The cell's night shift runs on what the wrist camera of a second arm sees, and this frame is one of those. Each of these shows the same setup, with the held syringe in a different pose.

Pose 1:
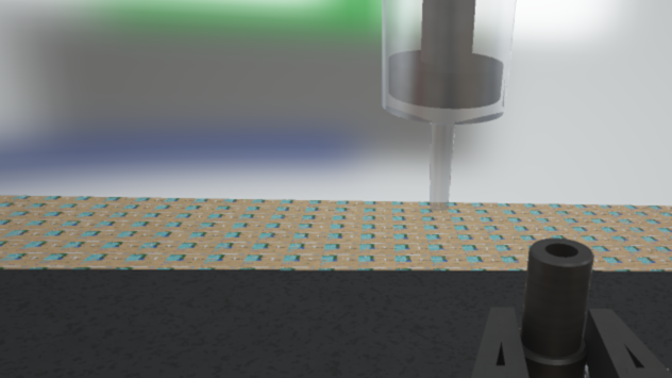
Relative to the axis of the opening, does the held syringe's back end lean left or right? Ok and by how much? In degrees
2° right

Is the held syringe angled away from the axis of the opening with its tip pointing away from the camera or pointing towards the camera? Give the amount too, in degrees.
3° away
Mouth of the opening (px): (561, 250)
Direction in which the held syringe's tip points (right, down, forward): [-0.05, 0.87, 0.49]

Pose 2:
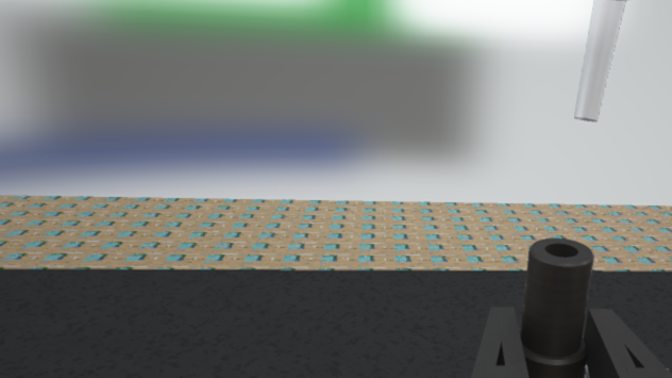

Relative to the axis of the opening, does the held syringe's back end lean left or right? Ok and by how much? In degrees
4° right

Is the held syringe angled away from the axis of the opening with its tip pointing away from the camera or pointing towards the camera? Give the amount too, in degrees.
5° towards
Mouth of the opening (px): (561, 250)
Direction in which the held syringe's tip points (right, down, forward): [-0.12, 0.92, 0.37]

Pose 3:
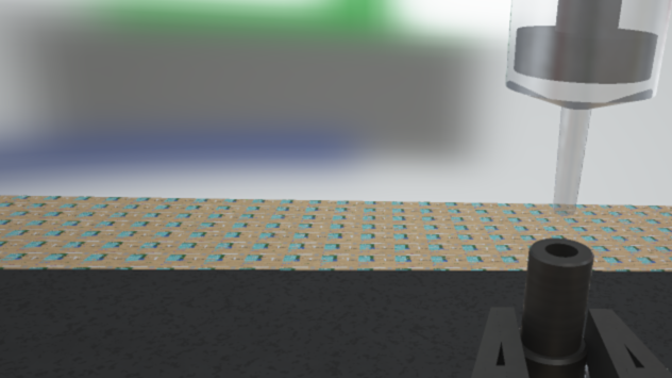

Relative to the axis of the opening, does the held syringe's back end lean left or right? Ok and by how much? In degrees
0°

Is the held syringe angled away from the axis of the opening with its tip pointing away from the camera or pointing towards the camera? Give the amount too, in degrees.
0°
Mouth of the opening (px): (561, 250)
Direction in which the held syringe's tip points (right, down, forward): [-0.03, 0.90, 0.44]

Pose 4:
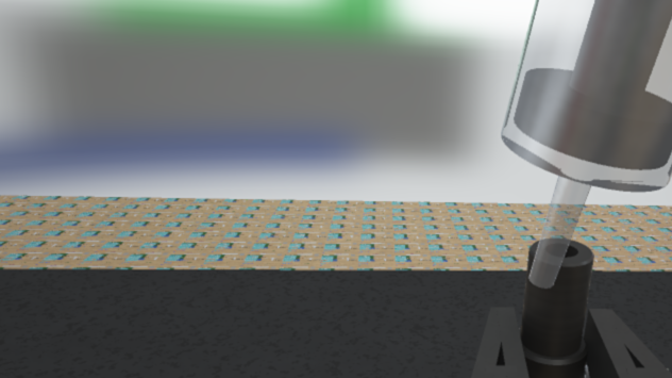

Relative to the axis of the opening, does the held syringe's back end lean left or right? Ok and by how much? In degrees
11° right

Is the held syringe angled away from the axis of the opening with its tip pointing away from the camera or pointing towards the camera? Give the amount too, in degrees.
3° away
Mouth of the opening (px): (561, 250)
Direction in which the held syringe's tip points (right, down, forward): [-0.20, 0.84, 0.50]

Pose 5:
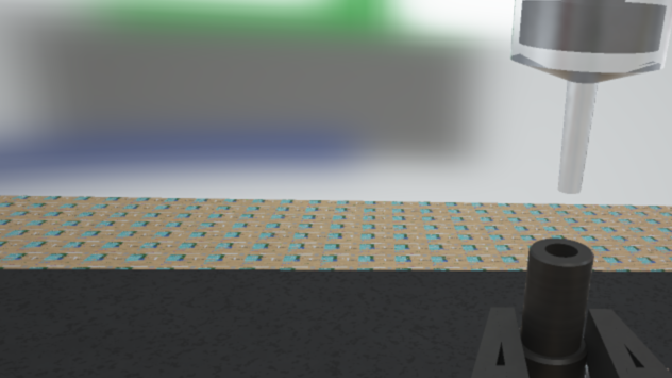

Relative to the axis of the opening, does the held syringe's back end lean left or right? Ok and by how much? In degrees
0°

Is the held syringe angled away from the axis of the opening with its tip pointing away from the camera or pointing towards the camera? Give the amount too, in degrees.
0°
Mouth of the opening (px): (561, 250)
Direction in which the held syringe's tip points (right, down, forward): [-0.03, 0.90, 0.44]

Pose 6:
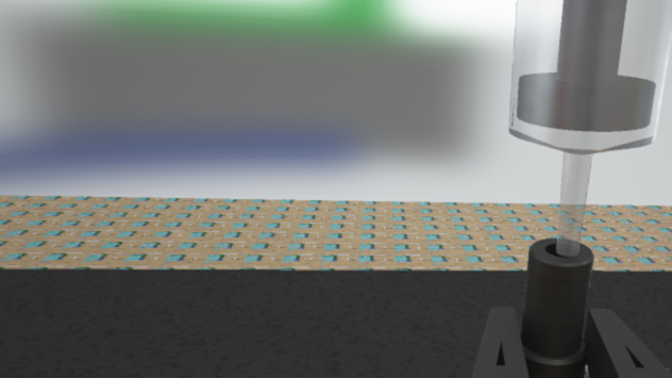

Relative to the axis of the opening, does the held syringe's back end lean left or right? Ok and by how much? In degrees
1° left

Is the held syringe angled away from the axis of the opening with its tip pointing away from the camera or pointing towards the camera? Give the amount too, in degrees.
2° towards
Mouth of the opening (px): (561, 250)
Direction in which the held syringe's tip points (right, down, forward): [-0.02, 0.92, 0.40]

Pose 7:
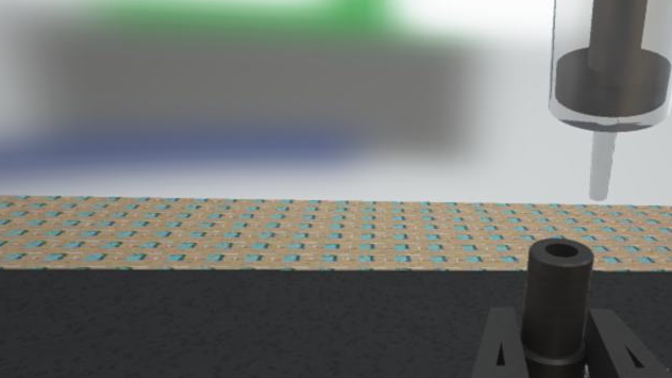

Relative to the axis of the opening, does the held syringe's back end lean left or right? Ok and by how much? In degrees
2° left

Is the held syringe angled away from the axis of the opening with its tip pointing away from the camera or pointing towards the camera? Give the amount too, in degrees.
13° away
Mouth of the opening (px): (561, 250)
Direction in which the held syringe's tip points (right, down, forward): [0.06, 0.79, 0.61]

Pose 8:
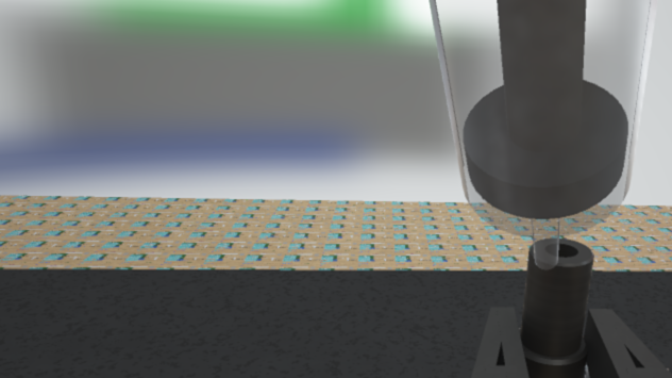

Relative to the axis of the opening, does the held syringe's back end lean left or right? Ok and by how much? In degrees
4° left

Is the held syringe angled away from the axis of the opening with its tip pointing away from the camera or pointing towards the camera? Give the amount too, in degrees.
29° away
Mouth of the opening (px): (561, 250)
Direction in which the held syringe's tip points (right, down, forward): [0.15, 0.59, 0.80]
